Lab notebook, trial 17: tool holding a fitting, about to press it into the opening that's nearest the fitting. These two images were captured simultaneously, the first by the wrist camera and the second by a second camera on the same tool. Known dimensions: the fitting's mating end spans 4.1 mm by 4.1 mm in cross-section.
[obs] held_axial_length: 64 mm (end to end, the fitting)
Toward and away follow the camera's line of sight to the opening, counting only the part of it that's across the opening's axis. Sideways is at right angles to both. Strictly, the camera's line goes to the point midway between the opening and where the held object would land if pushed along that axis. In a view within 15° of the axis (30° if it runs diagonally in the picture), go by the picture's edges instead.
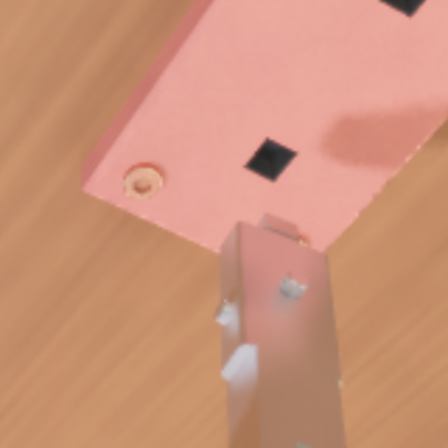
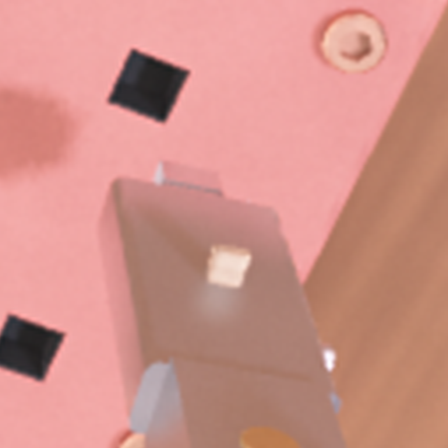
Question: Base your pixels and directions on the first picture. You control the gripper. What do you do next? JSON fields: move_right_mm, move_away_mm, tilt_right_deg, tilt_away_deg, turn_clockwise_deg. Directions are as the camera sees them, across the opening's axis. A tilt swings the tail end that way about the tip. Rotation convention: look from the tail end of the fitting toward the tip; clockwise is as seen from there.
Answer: {"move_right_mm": 1.6, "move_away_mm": 1.6, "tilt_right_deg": 4, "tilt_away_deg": 4, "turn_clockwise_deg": 7}
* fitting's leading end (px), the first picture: x=271, y=231
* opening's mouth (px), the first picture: x=270, y=160
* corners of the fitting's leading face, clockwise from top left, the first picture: x=265, y=211, x=297, y=223, x=278, y=251, x=246, y=238
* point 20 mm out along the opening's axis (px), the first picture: x=292, y=257
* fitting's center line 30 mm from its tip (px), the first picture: x=283, y=396
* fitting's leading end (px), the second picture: x=180, y=190
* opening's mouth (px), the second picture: x=148, y=86
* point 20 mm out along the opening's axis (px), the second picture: x=148, y=203
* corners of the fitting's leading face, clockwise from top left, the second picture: x=159, y=158, x=217, y=170, x=200, y=221, x=142, y=209
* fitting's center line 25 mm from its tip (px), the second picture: x=229, y=390
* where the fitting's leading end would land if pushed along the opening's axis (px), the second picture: x=176, y=96
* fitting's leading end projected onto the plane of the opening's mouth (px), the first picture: x=255, y=153
